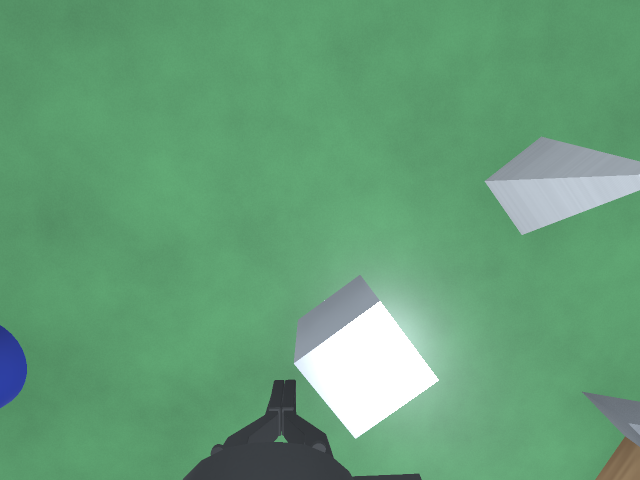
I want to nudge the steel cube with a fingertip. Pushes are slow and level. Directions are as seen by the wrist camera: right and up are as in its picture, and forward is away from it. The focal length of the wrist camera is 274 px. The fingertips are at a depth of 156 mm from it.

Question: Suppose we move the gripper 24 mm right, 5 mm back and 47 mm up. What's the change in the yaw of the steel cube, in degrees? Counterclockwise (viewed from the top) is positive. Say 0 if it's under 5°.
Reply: -36
